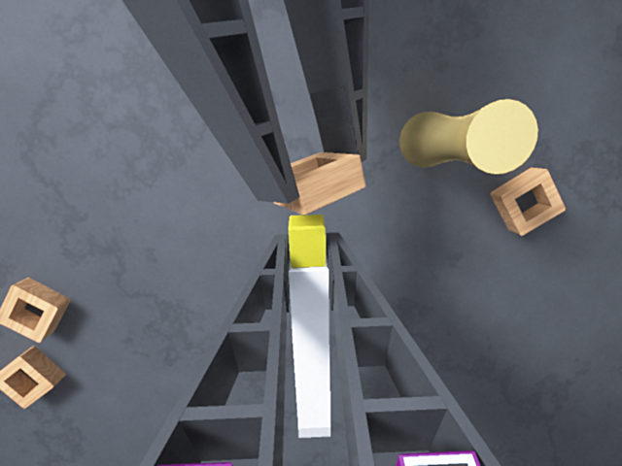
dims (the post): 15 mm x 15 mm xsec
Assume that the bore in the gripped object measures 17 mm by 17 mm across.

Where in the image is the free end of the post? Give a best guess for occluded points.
(306, 220)
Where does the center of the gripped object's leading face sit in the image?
(316, 194)
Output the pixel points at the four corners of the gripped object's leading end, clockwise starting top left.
(271, 202), (326, 178), (367, 186), (303, 215)
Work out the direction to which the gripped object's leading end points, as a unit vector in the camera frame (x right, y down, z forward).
[0.25, 0.88, 0.40]
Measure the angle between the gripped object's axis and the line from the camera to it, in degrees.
72
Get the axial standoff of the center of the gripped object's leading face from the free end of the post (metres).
0.012
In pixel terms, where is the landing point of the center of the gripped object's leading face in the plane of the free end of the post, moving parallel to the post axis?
(317, 221)
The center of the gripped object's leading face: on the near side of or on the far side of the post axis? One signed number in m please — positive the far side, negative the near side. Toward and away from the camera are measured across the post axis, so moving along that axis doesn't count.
-0.002
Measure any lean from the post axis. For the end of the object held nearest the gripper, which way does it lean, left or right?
left
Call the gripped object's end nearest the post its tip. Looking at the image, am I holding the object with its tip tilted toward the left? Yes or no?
No
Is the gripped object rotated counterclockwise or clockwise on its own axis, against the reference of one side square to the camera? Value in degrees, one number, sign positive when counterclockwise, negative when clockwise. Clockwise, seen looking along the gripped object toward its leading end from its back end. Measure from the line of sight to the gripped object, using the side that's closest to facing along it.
27
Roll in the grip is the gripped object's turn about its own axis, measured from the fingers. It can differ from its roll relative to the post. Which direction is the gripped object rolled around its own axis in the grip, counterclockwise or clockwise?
Clockwise
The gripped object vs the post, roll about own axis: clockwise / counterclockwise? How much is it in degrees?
29 degrees counterclockwise
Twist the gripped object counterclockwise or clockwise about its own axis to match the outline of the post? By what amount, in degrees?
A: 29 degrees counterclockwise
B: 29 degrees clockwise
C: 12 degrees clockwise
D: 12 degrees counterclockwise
B
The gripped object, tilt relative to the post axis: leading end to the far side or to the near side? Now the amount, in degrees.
1 degree to the far side
